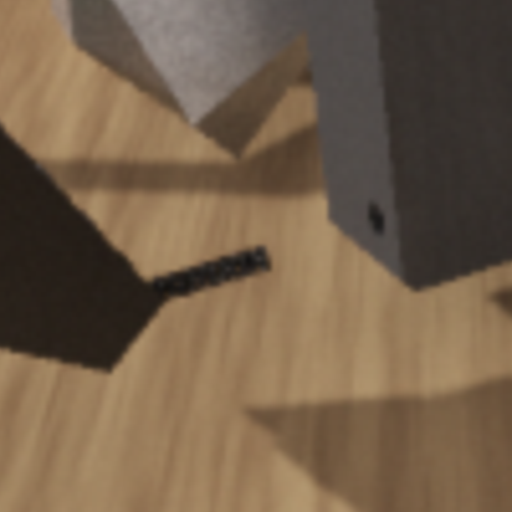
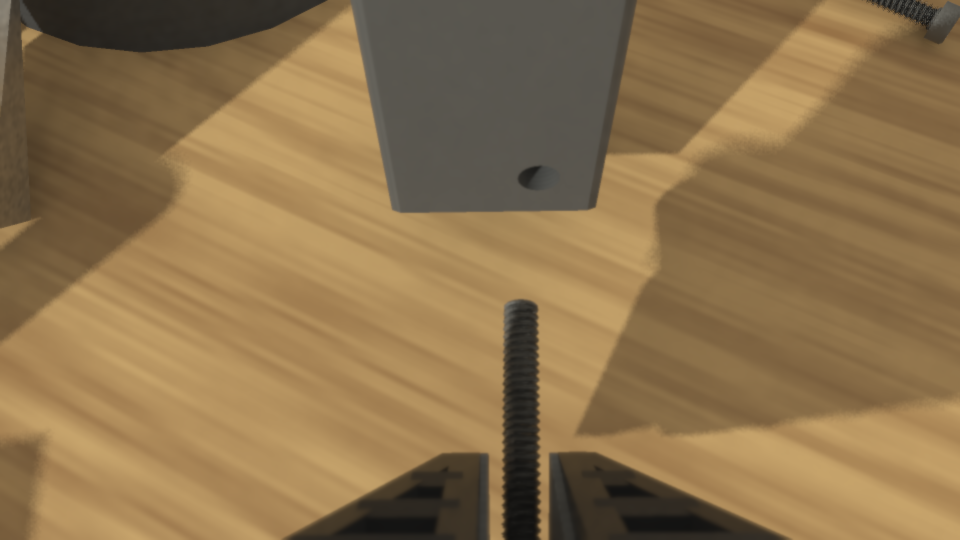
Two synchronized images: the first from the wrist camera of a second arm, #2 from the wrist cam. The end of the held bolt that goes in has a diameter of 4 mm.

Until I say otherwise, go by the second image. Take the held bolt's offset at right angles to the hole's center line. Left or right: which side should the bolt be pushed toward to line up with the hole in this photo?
right
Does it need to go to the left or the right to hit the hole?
right
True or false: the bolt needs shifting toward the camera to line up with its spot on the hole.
True
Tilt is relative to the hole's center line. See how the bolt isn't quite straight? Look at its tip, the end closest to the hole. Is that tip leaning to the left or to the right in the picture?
Right
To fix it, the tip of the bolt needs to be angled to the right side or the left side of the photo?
It needs to be angled to the left side.
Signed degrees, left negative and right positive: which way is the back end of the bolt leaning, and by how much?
-2°
